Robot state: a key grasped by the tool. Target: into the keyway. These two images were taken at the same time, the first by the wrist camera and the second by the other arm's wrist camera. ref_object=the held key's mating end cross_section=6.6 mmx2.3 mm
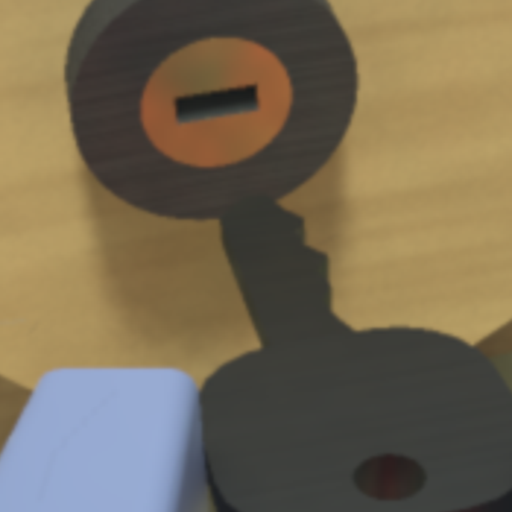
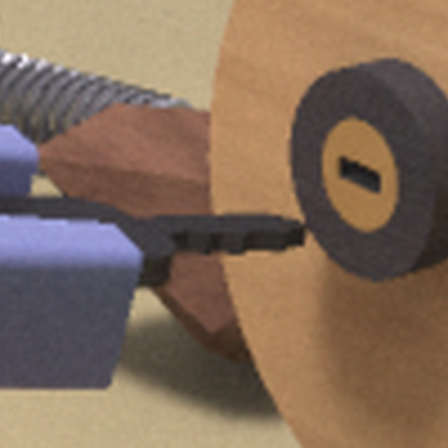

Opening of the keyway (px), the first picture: (216, 103)
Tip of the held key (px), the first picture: (255, 208)
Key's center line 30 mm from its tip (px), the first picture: (354, 424)
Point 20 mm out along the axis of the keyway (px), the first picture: (266, 251)
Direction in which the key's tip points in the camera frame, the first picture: [-0.26, -0.58, 0.77]
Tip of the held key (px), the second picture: (300, 232)
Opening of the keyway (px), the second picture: (359, 174)
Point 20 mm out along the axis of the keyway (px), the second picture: (219, 211)
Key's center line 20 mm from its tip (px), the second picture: (160, 238)
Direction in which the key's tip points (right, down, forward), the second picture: [0.67, 0.05, 0.74]
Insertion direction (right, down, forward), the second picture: [0.71, -0.13, 0.69]
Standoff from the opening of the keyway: 9.3 mm
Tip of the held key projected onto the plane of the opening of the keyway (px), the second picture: (363, 215)
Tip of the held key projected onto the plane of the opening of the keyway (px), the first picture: (233, 145)
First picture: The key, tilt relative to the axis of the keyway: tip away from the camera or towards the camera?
Away
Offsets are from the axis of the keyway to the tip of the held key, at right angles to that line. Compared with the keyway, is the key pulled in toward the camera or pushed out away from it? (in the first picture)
Pushed out
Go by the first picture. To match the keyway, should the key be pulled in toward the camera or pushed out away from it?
Pulled in
